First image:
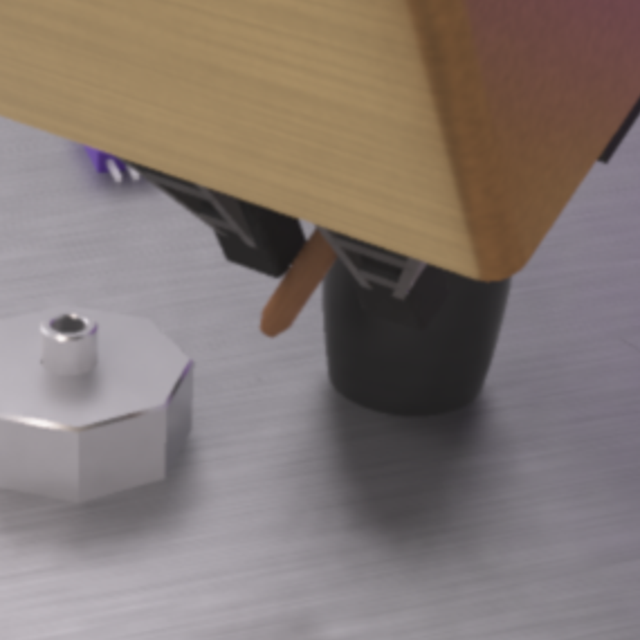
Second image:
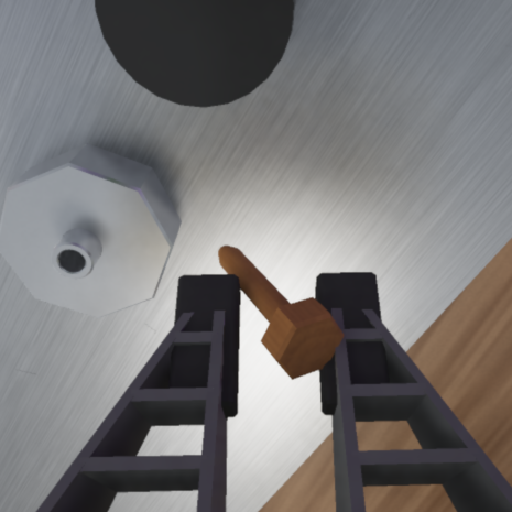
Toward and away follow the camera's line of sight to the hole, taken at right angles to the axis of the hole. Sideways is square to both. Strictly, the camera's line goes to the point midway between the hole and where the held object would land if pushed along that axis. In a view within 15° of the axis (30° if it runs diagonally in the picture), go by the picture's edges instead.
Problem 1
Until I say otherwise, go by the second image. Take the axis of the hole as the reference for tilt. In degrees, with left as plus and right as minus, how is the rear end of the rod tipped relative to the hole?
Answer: -24.6°

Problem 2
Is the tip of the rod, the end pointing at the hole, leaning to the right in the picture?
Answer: No

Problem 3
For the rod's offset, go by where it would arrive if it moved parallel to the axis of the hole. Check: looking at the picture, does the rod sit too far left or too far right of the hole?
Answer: Too far right

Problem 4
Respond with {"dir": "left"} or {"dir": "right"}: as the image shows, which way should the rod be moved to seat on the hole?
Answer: {"dir": "left"}

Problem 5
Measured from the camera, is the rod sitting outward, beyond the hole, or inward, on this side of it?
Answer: Inward
